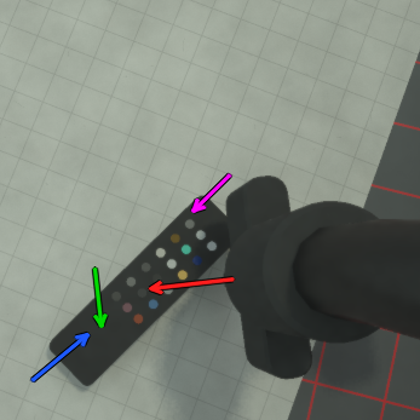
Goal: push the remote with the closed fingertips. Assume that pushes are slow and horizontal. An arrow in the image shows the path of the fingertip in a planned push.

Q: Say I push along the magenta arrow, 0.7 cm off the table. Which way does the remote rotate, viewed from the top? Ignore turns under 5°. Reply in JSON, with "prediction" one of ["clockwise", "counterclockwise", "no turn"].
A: {"prediction": "no turn"}
